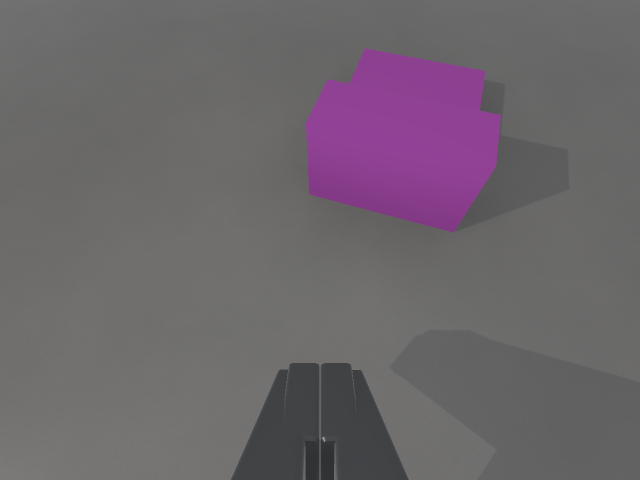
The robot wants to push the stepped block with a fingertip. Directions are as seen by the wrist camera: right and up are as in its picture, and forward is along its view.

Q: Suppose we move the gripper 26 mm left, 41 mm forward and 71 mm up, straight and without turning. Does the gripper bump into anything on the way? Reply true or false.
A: false
